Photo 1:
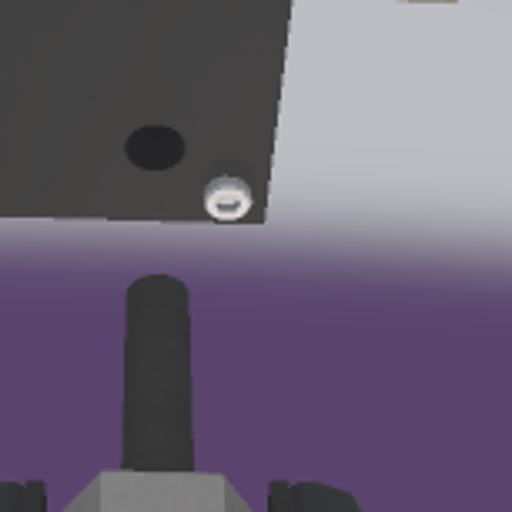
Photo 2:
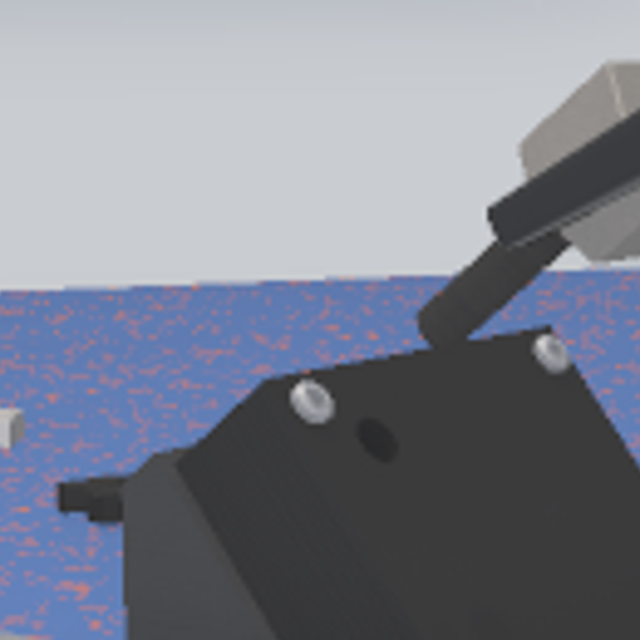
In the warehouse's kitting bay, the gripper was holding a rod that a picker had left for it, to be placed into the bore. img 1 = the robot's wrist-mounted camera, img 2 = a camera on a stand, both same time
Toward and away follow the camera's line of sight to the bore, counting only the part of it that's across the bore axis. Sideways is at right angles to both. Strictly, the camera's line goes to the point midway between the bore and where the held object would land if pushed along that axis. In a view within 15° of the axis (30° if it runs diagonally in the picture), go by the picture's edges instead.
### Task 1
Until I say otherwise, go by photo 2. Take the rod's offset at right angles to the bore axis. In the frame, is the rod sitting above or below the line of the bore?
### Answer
Above

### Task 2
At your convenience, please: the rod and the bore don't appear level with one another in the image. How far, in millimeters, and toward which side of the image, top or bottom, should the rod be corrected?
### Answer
Toward the bottom, 6.2 mm
